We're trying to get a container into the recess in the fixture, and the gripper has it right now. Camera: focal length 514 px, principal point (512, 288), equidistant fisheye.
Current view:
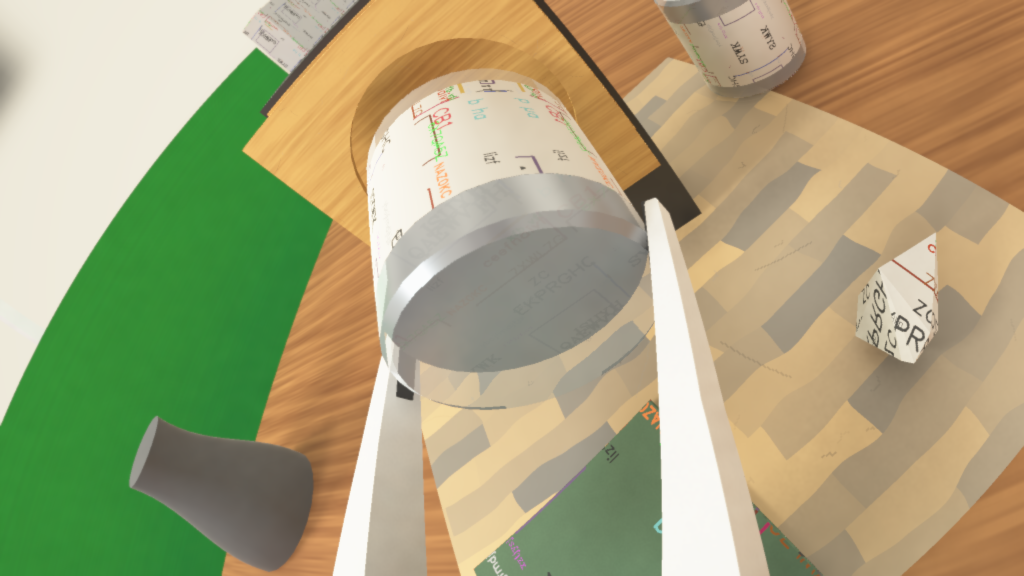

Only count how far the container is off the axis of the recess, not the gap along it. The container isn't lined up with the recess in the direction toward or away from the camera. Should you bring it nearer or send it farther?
Nearer
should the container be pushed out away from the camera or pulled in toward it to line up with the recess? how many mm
pulled in toward the camera, 0.9 mm
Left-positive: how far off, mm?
-2.2 mm
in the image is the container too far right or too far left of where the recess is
too far right
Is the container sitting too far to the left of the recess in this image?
No
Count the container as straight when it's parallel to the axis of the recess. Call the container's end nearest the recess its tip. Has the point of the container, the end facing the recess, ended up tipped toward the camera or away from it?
Toward the camera
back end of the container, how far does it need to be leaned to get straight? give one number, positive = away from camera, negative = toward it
-5°
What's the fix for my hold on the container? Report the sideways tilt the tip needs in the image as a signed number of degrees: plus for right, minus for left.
8°
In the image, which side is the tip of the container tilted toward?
Left
